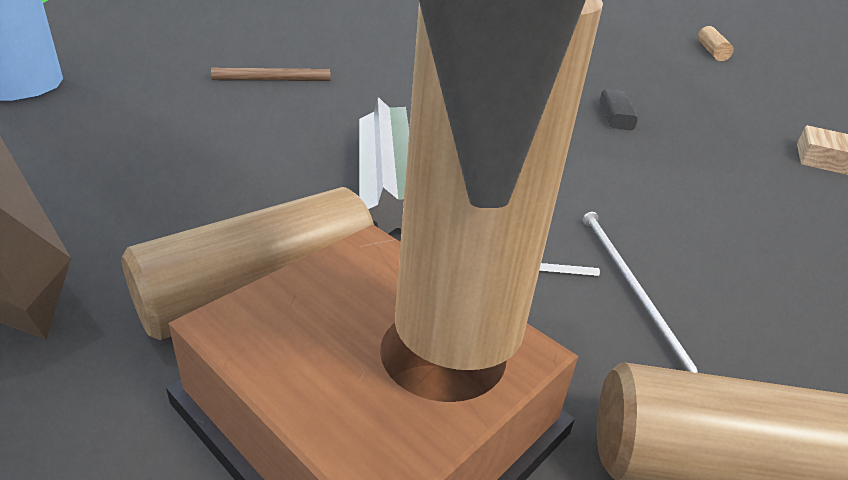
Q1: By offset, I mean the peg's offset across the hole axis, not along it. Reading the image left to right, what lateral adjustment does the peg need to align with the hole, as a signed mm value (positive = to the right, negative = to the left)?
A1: -2 mm
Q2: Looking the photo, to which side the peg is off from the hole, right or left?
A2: Right
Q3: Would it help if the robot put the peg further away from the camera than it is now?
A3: Yes
